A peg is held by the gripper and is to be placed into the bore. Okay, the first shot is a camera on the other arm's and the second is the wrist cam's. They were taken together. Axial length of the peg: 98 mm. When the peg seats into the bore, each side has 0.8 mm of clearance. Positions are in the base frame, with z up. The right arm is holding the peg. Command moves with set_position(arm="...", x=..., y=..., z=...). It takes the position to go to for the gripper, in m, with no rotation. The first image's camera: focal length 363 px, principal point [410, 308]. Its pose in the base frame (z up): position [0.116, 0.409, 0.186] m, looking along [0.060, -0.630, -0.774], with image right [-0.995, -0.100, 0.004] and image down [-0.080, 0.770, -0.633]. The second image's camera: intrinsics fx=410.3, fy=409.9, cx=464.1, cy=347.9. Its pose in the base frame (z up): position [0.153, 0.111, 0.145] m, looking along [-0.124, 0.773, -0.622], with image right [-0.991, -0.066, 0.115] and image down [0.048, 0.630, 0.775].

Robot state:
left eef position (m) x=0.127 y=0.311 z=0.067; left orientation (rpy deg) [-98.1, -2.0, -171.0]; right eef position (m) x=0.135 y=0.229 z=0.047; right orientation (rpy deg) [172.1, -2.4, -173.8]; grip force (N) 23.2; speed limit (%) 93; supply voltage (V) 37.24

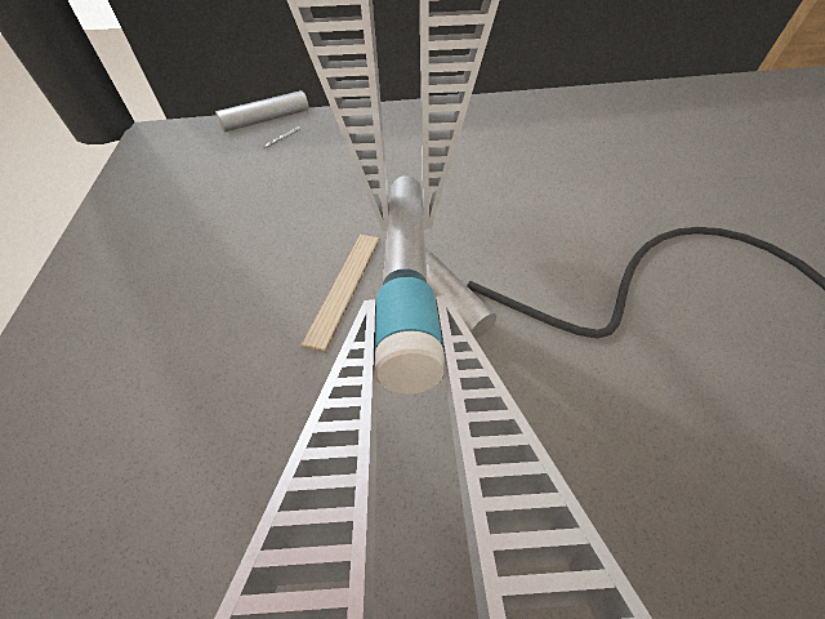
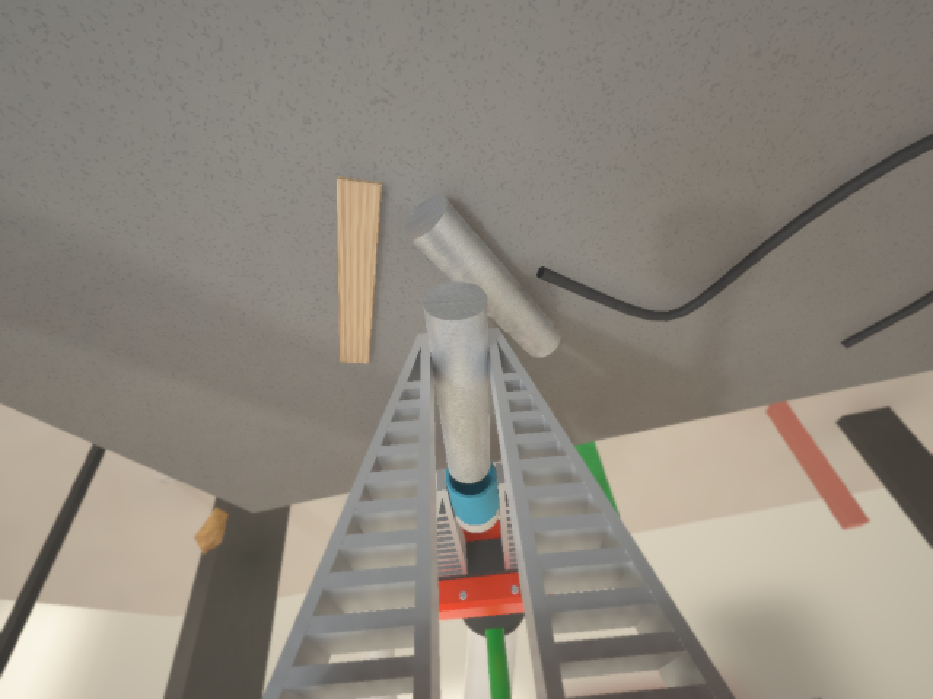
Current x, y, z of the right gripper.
x=0.135 y=0.229 z=0.047
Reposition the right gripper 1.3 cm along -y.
set_position(arm="right", x=0.135, y=0.216, z=0.047)
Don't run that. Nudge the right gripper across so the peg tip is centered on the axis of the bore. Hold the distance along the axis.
set_position(arm="right", x=0.135, y=0.229, z=0.047)
